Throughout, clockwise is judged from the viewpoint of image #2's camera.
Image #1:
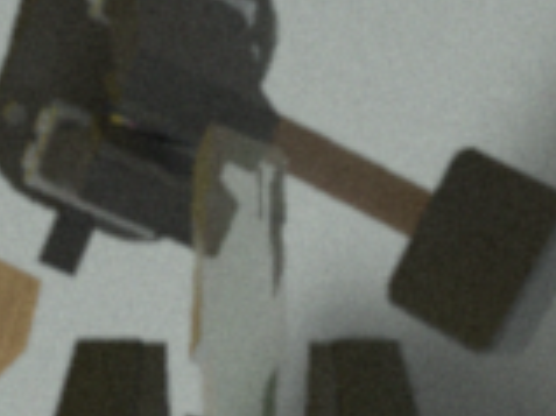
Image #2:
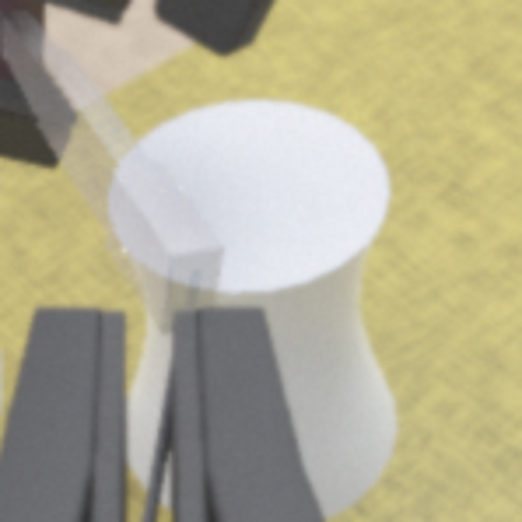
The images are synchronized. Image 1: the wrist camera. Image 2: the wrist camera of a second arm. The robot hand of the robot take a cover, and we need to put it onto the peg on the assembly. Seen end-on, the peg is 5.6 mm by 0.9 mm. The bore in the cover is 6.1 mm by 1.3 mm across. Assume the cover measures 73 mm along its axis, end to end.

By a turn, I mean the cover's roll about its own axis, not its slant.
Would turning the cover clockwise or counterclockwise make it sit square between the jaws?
clockwise
